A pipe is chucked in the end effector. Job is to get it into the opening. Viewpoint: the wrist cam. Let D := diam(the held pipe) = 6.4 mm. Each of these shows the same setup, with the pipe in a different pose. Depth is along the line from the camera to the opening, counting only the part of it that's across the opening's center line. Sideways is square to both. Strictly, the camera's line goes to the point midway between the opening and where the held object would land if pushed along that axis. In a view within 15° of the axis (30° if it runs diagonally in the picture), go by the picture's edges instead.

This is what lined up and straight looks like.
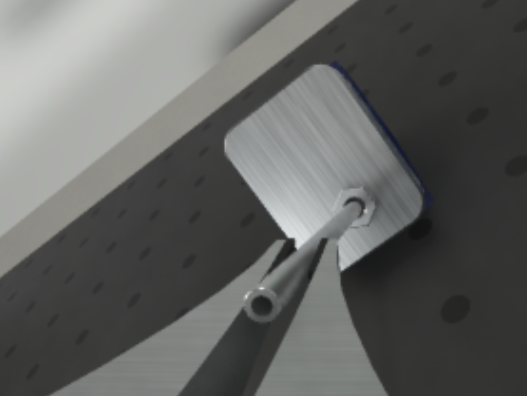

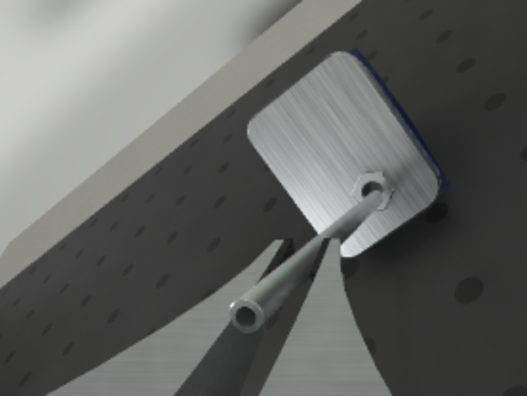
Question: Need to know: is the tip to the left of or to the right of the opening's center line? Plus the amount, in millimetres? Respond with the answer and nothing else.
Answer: 3.0 mm right
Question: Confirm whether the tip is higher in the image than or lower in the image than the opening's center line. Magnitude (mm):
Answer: 1.1 mm lower
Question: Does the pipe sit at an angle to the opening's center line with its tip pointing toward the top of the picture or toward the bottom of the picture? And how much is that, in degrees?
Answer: 2° up
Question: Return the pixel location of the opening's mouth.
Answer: [372, 192]
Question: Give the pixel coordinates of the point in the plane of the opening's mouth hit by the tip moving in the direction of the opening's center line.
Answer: [379, 194]

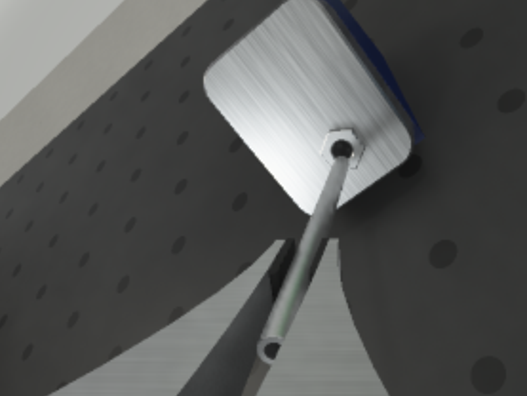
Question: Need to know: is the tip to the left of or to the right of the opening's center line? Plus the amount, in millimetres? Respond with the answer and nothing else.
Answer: 2.2 mm right
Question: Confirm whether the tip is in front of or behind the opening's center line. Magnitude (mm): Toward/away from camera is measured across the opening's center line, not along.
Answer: 2.9 mm behind
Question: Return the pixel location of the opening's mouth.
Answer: [342, 151]
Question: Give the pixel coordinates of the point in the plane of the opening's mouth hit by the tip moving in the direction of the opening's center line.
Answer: [343, 159]

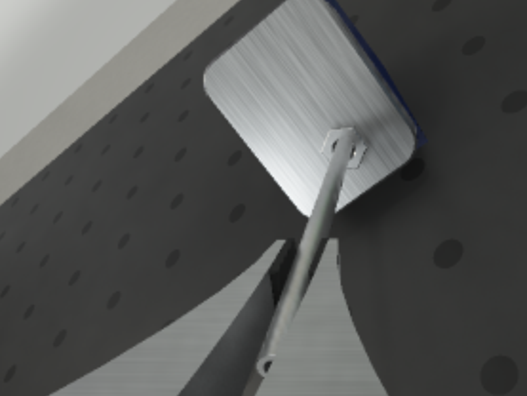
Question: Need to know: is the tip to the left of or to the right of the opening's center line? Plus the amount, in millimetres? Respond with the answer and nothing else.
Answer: 0.9 mm right
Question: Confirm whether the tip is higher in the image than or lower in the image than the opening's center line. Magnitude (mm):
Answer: 2.8 mm higher
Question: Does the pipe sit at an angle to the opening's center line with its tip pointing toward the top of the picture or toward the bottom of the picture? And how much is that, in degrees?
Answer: 10° up
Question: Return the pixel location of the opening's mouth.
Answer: [343, 149]
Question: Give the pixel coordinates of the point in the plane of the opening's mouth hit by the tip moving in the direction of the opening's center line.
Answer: [346, 142]

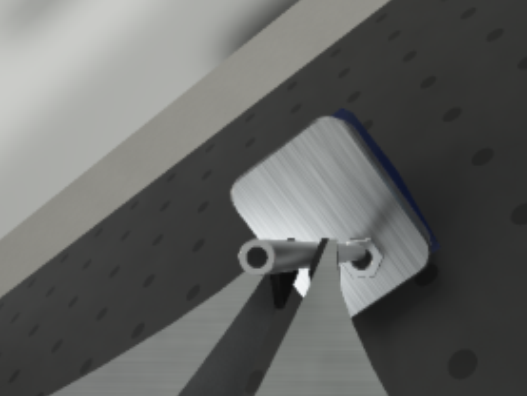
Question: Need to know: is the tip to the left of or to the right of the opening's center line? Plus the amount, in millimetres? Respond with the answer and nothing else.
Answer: 1.2 mm left
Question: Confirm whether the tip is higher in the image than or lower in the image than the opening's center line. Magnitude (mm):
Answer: 3.0 mm higher
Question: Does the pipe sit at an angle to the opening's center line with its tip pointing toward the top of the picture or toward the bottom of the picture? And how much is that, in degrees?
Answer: 12° down
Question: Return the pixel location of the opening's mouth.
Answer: [361, 259]
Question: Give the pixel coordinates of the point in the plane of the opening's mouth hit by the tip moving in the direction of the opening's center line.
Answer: [358, 252]

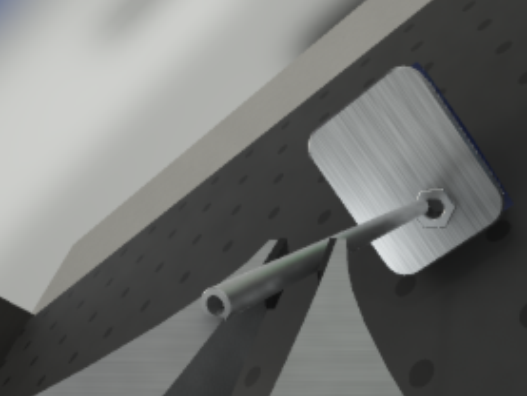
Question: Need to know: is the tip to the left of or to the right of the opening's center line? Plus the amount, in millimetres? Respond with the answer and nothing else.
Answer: 4.1 mm left
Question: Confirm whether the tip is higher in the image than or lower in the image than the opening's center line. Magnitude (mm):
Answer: 2.2 mm higher
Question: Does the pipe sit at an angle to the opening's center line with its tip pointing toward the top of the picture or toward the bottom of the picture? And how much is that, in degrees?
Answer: 1° up
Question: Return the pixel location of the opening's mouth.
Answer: [433, 209]
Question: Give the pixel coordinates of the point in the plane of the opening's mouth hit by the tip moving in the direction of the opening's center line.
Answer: [423, 203]

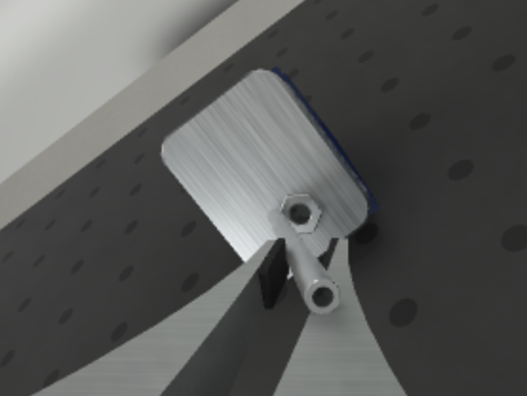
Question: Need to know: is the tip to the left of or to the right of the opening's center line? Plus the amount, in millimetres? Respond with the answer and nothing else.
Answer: 9.6 mm left
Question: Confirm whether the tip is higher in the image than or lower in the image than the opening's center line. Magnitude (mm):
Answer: 0.2 mm lower
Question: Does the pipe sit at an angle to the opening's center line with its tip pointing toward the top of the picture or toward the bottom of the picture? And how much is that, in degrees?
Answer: 1° down
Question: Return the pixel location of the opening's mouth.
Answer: [299, 214]
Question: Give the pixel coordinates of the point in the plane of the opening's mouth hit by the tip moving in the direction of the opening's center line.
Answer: [276, 215]

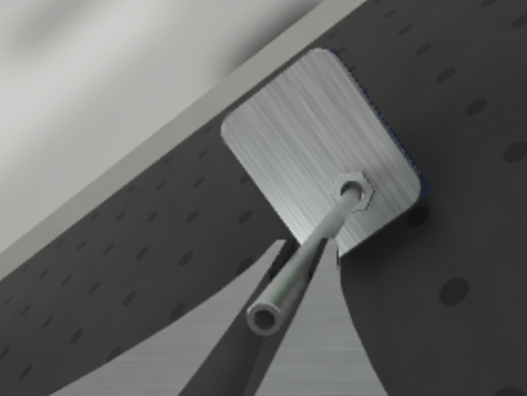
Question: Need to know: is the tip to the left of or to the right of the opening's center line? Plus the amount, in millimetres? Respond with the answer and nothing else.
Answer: 0.1 mm right
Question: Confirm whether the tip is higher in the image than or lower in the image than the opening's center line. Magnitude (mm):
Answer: 1.4 mm lower
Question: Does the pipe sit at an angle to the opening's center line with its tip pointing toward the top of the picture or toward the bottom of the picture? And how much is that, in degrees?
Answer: 6° up
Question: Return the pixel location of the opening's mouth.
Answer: [352, 192]
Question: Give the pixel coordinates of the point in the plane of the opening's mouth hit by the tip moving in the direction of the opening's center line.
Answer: [352, 195]
